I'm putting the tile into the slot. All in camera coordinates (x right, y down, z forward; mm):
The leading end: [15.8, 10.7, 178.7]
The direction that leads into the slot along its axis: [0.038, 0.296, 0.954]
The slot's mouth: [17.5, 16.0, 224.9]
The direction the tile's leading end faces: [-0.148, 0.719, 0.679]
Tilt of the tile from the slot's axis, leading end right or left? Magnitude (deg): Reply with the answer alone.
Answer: left, 10°
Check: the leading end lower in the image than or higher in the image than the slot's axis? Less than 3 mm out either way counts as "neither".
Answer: lower
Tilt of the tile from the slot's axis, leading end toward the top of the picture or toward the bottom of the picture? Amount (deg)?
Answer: down, 29°
